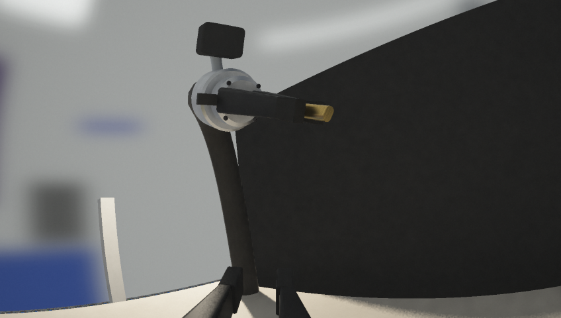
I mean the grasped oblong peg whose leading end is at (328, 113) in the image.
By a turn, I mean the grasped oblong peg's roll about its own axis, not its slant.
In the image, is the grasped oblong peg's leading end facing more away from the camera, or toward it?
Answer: Toward

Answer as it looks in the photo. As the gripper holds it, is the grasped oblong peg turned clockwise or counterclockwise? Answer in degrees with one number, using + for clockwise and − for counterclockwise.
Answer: 22.8

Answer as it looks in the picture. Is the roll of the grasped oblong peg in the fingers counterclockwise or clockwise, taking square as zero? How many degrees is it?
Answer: 22.8° clockwise

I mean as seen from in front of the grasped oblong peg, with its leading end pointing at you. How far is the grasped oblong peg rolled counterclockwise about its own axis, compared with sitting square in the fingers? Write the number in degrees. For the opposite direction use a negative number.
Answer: -22.8

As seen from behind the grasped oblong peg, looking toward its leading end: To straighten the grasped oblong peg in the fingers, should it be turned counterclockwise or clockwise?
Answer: Clockwise
